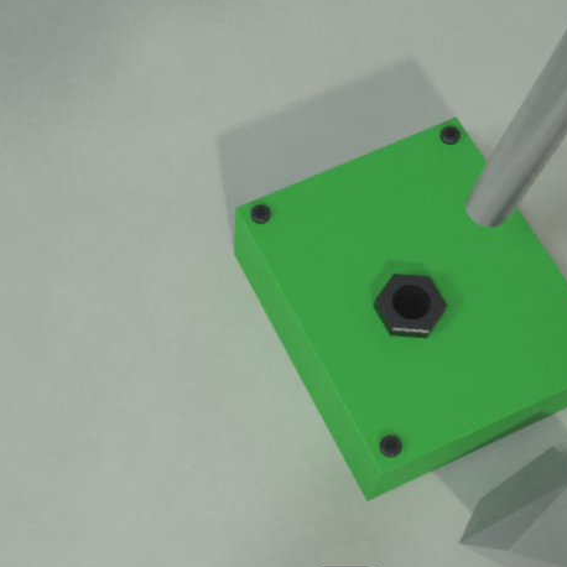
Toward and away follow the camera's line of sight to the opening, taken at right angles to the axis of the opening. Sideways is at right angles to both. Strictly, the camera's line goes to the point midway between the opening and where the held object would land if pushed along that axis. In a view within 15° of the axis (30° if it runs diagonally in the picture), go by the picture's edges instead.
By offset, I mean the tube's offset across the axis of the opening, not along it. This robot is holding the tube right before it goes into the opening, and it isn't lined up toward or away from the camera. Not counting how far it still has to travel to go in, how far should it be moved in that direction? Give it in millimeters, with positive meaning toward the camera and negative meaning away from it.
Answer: -3 mm
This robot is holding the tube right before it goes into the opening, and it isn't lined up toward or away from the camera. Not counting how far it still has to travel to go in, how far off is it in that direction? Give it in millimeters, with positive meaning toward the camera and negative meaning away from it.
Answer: +3 mm
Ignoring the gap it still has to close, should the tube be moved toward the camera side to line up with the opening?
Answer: No
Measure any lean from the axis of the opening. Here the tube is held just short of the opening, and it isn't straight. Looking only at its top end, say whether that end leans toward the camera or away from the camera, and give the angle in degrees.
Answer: Away from the camera, 3°
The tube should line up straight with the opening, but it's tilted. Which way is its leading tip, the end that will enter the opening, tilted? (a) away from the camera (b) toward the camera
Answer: b
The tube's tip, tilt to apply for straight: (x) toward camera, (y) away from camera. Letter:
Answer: y
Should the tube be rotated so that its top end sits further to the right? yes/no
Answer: no
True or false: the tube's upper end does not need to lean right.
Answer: true
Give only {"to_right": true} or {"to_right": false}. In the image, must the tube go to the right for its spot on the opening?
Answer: {"to_right": false}
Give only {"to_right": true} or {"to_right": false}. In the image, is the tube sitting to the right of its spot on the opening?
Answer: {"to_right": true}
